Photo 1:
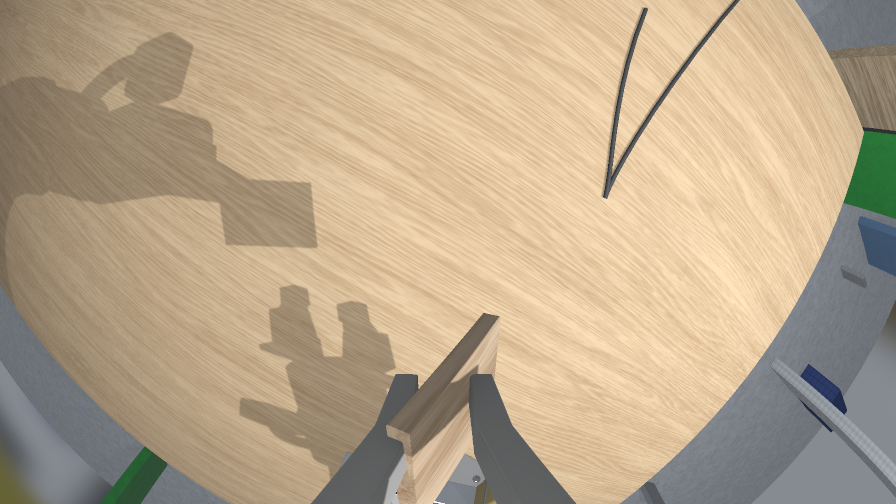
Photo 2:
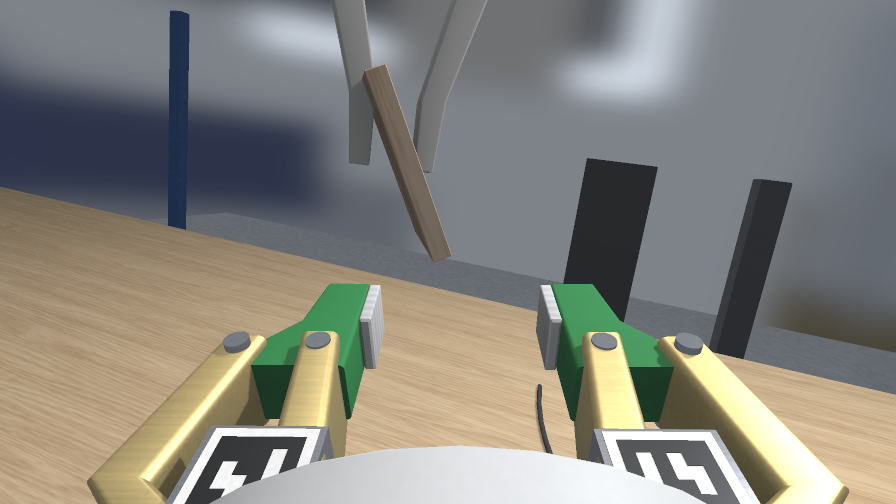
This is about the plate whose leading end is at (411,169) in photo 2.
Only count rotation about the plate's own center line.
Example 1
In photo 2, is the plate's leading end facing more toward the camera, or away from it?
Toward
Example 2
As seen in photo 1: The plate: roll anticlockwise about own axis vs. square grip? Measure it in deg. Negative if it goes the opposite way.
-27
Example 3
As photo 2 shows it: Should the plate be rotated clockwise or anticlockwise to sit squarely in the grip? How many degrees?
Clockwise, 27°
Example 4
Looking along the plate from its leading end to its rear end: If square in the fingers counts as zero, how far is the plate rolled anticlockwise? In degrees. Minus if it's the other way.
27
